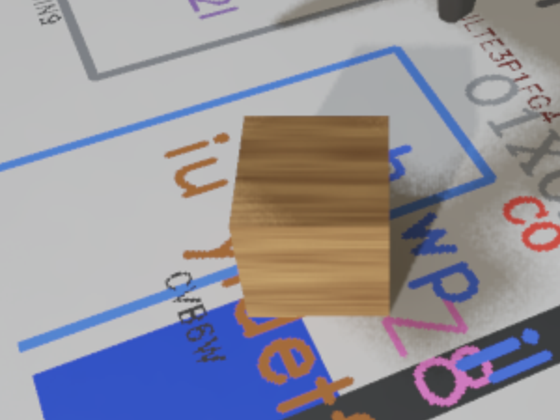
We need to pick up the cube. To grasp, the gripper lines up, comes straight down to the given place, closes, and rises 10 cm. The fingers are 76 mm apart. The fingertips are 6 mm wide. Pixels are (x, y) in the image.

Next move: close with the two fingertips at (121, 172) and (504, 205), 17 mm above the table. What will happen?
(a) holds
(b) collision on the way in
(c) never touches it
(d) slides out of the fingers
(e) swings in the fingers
a
